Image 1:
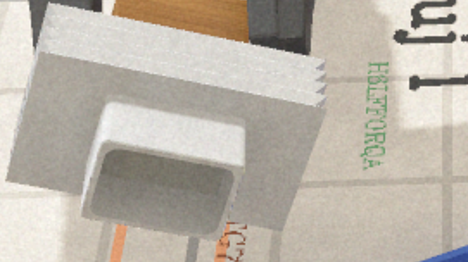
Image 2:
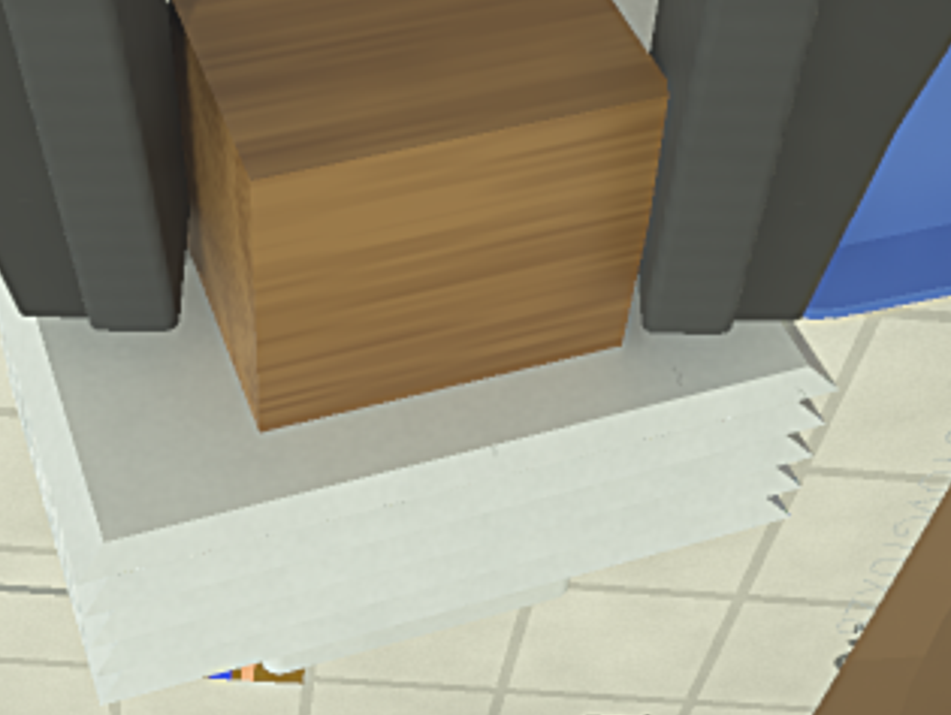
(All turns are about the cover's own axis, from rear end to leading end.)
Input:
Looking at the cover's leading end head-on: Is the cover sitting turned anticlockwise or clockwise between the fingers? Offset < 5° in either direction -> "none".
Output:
Clockwise

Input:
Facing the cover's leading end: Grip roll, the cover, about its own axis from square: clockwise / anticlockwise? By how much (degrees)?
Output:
Clockwise, 20°

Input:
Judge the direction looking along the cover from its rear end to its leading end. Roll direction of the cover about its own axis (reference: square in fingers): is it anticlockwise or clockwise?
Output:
Anticlockwise

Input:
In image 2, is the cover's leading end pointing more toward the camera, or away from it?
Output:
Away

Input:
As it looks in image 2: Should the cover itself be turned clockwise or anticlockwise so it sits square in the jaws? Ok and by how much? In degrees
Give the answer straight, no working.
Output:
Clockwise, 20°
